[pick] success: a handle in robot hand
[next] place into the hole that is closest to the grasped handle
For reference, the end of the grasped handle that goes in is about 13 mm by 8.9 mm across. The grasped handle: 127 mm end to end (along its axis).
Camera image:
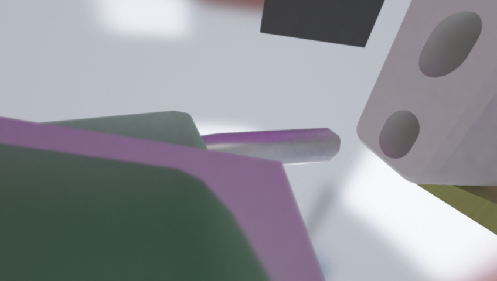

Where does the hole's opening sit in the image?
[397, 134]

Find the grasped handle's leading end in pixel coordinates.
[335, 144]

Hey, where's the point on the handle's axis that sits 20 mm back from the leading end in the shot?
[285, 147]

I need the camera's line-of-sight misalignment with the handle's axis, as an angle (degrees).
56.3

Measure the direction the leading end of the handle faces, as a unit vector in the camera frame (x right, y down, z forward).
[0.98, -0.05, 0.19]

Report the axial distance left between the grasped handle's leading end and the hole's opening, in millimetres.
25.0

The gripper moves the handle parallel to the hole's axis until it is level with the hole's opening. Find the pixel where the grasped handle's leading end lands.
[392, 147]

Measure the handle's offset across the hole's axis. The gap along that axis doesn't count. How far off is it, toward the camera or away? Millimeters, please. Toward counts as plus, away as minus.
-1.6 mm

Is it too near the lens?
No

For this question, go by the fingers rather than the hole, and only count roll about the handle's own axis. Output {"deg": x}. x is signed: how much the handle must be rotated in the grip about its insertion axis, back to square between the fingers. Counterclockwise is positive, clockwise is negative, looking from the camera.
{"deg": -14.4}

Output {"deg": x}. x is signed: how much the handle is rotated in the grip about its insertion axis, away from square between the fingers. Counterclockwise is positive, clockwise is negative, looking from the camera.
{"deg": 14.4}

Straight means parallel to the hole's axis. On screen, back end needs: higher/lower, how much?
Higher, 6.8°

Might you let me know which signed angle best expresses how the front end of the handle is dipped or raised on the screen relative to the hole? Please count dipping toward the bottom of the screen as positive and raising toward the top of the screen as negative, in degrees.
-6.8°

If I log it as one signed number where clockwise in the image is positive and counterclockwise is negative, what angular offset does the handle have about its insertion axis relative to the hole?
-13.8°

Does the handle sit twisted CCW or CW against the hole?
It sits twisted 13.8° CCW.
